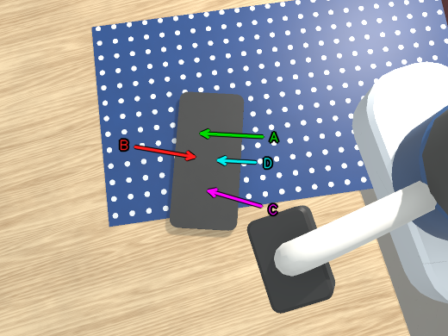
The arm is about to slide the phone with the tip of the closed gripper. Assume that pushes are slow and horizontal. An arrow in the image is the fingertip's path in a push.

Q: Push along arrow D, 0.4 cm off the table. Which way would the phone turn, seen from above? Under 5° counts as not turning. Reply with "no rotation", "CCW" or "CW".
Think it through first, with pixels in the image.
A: The push goes from (255, 162) to (218, 160).
In the image, it goes mostly left.
The center of mass is at (207, 159).
The push's line passes through the center of mass.
Pushing left, through the center of mass, slides it with almost no turn.
Answer: no rotation
